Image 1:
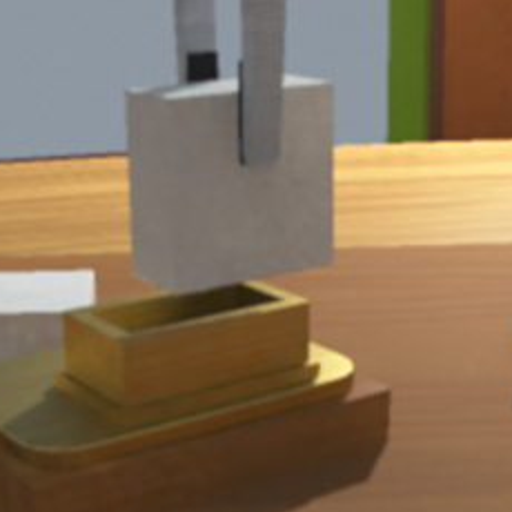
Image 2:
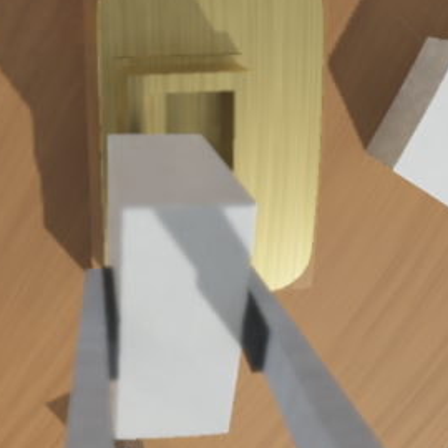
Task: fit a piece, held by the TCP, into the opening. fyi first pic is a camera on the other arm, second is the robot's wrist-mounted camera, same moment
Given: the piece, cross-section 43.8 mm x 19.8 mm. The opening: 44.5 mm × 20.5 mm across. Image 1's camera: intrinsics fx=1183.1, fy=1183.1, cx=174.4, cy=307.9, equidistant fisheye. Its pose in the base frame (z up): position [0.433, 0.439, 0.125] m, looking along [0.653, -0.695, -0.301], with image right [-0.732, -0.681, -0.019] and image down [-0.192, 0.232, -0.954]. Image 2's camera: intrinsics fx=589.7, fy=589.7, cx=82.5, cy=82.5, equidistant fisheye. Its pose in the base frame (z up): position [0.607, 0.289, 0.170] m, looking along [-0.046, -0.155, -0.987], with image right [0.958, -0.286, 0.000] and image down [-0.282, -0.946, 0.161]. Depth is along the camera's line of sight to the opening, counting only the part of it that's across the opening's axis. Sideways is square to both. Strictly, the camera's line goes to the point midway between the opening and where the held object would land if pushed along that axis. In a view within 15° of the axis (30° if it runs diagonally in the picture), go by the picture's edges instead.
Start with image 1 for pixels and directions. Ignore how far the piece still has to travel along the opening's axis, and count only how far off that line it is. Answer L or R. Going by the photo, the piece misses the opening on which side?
R
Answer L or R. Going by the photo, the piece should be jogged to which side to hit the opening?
L
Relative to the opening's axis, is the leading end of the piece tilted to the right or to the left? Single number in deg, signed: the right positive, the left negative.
1
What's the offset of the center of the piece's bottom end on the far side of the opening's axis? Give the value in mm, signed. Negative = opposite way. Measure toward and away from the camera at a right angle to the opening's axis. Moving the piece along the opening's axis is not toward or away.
-5.1
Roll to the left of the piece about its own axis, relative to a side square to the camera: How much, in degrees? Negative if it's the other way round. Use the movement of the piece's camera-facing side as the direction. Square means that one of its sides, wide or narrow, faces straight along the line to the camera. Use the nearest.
-33
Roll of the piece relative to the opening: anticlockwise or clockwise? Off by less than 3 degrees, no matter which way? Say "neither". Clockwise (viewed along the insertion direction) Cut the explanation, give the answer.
neither
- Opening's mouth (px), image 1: (187, 305)
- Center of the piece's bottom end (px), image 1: (234, 270)
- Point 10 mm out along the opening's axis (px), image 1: (186, 266)
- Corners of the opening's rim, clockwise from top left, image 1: (86, 311), (237, 281), (285, 300), (129, 334)
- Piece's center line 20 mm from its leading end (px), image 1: (232, 187)
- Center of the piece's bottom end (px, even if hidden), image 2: (151, 229)
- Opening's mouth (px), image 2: (191, 184)
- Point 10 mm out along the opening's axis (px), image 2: (199, 199)
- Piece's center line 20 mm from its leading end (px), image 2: (162, 269)
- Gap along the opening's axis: 10.3 mm
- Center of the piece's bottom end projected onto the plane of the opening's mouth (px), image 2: (146, 212)
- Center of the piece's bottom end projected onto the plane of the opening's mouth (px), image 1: (234, 311)
